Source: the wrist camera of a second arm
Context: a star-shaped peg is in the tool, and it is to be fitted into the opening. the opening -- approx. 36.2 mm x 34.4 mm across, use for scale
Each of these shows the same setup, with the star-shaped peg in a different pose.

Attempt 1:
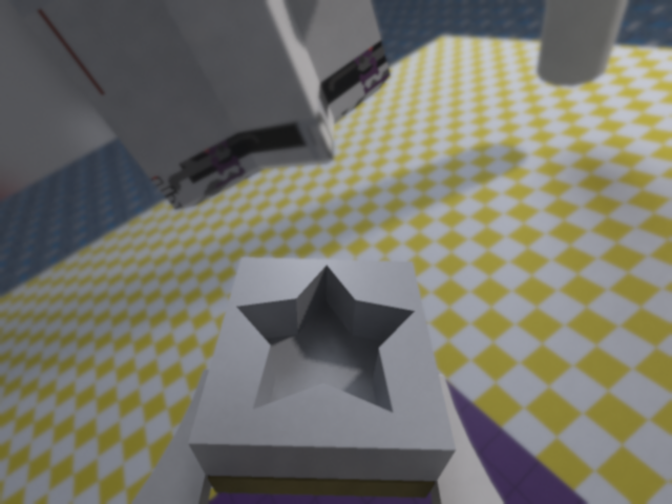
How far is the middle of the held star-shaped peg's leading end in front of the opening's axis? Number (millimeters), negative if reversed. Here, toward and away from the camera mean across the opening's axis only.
-11.0

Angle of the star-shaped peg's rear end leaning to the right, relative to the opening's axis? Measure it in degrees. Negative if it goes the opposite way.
-23

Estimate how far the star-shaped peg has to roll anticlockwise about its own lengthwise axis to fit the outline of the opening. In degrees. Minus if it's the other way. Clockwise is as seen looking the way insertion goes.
5

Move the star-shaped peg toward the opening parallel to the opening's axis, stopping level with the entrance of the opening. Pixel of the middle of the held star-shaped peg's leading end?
(289, 291)

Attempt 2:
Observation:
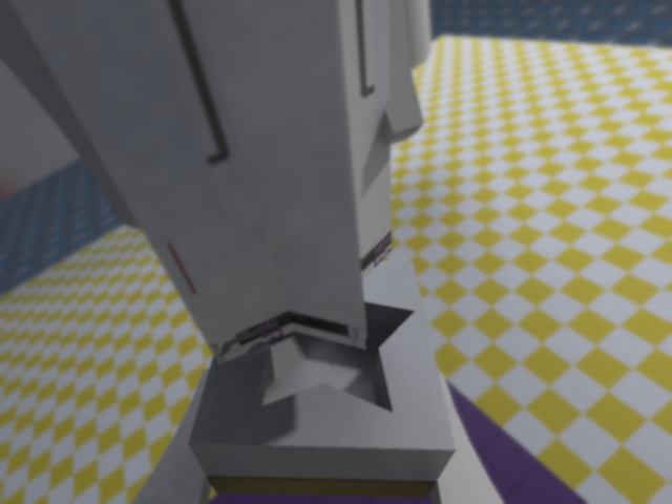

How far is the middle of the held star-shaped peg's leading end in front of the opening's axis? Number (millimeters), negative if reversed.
-3.0

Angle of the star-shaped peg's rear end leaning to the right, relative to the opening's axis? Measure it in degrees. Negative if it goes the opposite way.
-8

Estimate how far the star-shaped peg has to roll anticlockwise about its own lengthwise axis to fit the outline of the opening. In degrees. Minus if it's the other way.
-3

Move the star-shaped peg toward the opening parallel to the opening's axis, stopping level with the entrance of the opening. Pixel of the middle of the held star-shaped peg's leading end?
(298, 320)

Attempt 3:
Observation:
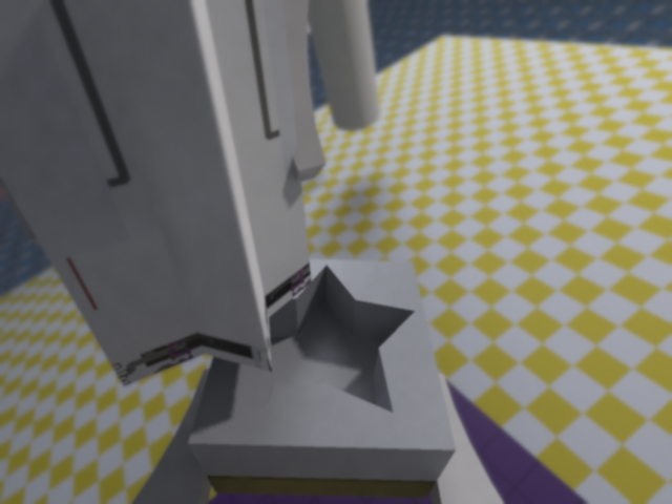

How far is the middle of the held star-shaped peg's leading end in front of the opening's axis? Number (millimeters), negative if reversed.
-5.3

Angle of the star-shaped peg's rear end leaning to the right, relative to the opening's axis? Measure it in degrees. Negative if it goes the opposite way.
-3

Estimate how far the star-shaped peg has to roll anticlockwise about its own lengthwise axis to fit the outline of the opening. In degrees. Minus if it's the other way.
-5

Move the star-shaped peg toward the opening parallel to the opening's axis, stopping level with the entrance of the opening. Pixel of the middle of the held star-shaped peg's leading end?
(220, 326)

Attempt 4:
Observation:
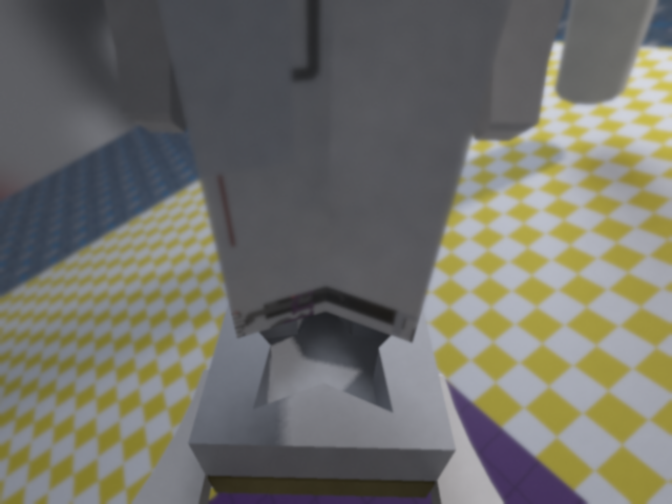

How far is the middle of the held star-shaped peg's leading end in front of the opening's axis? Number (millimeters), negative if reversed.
0.0

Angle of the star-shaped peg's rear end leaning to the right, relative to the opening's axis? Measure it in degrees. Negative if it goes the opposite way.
0

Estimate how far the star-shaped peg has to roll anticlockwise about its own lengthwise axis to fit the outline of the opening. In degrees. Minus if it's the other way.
0

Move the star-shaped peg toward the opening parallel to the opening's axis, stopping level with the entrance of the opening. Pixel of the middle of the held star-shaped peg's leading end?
(325, 332)

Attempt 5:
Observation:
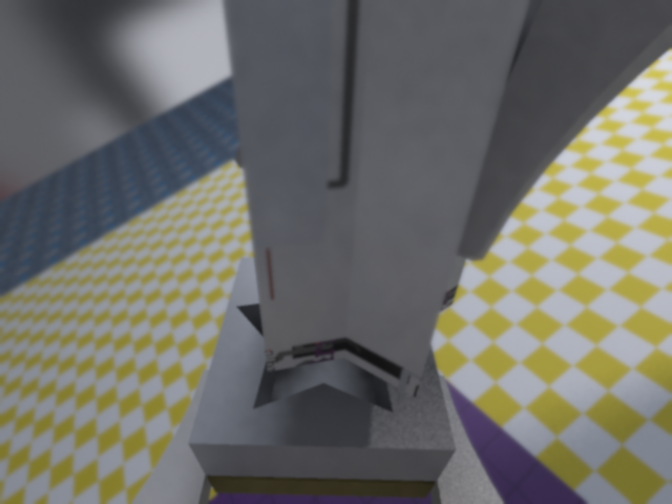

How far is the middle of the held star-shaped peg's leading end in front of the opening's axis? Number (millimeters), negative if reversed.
-0.5

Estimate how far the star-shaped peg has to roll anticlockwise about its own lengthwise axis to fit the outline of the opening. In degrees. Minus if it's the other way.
10

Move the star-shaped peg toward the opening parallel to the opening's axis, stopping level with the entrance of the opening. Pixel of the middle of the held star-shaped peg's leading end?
(351, 332)

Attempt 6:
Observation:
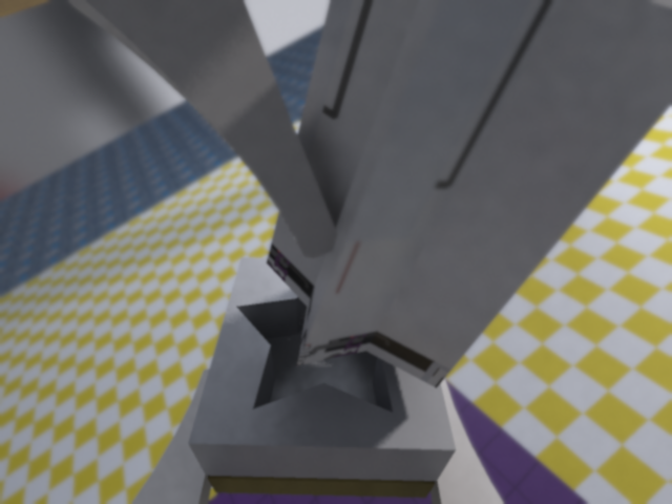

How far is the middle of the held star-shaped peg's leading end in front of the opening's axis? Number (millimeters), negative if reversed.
-1.8

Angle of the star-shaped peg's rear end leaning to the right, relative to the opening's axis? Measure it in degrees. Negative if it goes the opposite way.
15

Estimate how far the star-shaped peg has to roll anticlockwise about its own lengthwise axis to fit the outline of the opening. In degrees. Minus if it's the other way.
-1

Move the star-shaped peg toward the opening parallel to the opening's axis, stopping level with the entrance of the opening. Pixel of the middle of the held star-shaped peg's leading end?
(356, 327)

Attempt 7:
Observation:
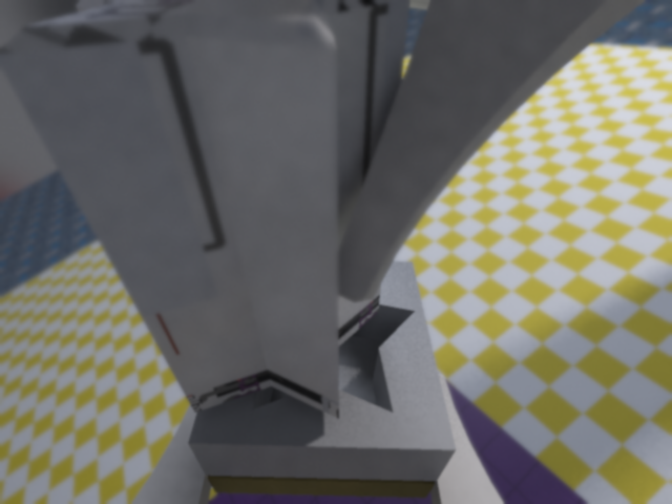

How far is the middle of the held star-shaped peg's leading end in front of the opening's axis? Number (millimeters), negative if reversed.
1.3

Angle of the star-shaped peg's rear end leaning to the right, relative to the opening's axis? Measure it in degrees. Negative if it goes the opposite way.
-3

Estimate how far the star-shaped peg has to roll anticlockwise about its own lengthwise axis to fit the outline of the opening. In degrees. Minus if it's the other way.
2

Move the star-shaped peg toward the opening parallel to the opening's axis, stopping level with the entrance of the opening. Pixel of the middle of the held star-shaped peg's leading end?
(282, 340)

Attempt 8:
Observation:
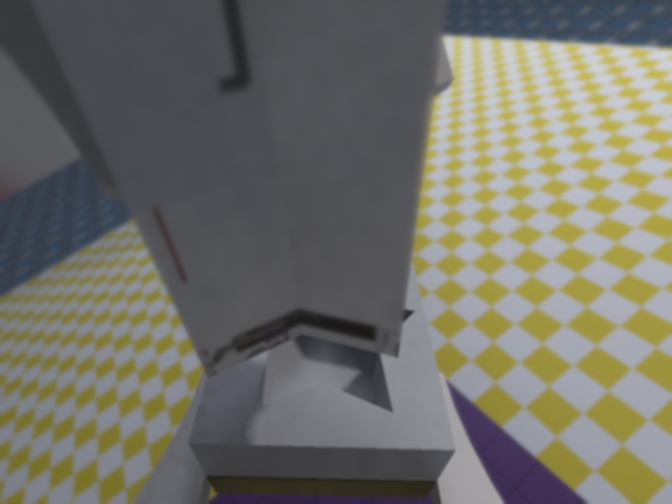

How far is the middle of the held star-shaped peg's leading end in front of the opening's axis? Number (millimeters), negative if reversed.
4.3

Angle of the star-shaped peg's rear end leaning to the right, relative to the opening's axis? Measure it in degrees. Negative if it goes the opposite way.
-4

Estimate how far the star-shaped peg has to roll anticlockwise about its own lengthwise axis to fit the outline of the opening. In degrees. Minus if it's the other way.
-6

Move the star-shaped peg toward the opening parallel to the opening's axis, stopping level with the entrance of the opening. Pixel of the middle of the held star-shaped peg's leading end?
(302, 352)
